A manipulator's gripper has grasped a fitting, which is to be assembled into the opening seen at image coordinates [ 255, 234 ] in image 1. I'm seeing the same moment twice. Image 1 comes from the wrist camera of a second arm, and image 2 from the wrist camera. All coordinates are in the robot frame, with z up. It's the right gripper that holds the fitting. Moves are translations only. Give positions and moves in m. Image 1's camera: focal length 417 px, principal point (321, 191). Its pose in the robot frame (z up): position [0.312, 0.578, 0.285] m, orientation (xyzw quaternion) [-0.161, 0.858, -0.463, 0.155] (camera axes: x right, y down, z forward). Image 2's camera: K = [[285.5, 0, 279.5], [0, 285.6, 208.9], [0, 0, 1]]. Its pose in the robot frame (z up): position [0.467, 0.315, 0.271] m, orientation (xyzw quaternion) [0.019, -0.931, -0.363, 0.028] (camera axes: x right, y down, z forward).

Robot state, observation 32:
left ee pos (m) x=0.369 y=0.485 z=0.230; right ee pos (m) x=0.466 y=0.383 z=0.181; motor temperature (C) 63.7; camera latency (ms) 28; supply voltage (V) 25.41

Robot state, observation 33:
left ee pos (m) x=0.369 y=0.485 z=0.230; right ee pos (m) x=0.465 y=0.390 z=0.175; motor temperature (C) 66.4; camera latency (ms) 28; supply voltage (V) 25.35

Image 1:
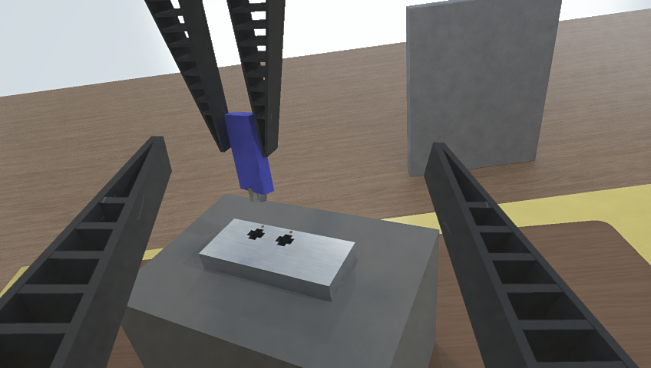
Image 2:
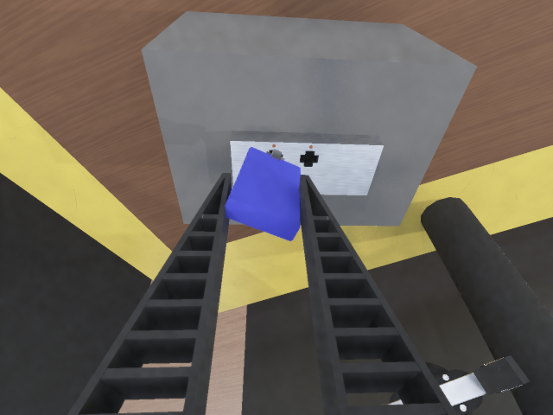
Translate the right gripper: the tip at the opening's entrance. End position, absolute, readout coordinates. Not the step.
x=0.465 y=0.402 z=0.156

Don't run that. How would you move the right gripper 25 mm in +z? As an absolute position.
x=0.465 y=0.390 z=0.200

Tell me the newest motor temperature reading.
66.4 C
